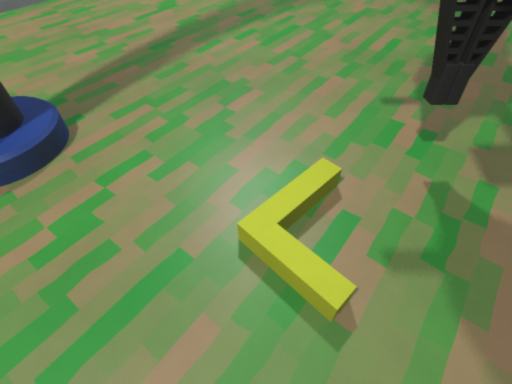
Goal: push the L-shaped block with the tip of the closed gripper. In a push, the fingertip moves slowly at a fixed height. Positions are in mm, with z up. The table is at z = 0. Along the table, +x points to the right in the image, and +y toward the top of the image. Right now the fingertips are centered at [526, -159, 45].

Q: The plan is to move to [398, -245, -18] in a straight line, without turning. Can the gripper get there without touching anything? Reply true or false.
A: false

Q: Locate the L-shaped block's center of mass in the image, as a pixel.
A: [295, 226]
